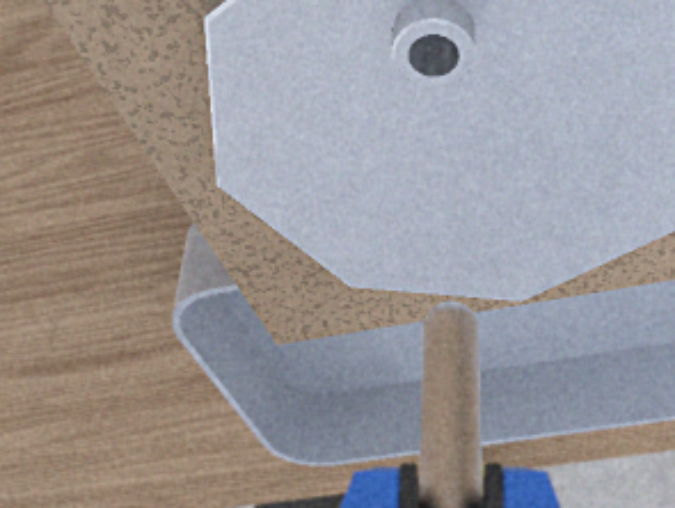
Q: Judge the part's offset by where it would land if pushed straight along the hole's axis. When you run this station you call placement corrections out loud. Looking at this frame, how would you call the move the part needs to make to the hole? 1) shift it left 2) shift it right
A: 1
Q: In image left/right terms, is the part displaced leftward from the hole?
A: No
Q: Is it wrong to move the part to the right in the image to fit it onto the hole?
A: Yes
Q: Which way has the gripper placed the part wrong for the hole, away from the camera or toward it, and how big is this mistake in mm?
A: Away from the camera, 4.6 mm.
